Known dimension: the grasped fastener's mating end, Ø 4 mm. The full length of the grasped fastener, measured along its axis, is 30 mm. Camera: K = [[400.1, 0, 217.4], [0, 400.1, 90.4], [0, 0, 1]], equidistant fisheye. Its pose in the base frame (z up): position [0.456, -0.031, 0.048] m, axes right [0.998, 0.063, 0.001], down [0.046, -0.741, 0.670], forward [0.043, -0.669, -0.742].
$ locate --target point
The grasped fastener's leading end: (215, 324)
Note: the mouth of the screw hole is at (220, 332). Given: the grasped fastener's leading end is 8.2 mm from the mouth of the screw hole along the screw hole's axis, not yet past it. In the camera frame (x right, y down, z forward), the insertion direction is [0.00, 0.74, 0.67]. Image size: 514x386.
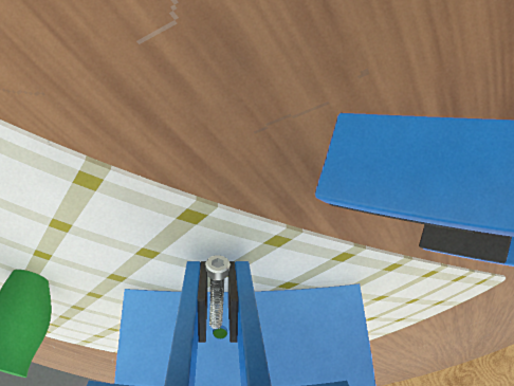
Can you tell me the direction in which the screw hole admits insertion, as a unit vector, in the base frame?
[0.07, -1.00, 0.00]
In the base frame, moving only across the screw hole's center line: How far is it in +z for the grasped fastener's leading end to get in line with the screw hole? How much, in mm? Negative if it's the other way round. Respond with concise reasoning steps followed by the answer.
Move right ≈ 1.3 mm, along [1.00, 0.07, 0.00]
Move down in the image ≈ 0.7 mm, along [0.00, 0.00, 1.00]
z: 1.3 × 0.0 + 0.7 × 1.0 = 0.7 mm
=> +0.7
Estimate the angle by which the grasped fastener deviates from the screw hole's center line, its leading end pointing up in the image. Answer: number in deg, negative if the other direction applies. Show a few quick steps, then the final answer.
Leading end at (215, 324)
30 mm back along its center line: (217, 263)
If it were straight, that would be at (215, 294)
The difference has a component of 32.8 px up in the image
At about 3.6 px/mm, that's 32.8 / 3.6 = 9.1 mm
Its tail end leans asin(9.1 / 30) = 18° that way, so its leading end points down in the image
=> -18
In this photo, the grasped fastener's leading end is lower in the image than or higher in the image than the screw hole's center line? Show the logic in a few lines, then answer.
Leading end at (215, 324), screw hole at (220, 332)
Gap along the axis ≈ 8.2 mm
Pushed straight in, it lands at (216, 330)
Its miss has a component of 2.0 px up in the image
Scale that way ≈ 2.82 px/mm
Offset = 2.0 / 2.82 = 0.7 mm
=> Higher
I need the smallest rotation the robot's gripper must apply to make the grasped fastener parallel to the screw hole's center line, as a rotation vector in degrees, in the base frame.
[18, 1, 1]
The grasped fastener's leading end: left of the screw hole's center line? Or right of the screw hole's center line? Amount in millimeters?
1.3 mm left
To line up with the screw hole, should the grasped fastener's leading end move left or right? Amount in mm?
1.3 mm right
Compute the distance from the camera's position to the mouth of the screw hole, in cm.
13.8 cm
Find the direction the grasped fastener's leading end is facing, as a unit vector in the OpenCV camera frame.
[-0.02, 0.91, 0.41]
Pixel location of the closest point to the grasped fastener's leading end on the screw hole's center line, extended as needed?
(220, 326)
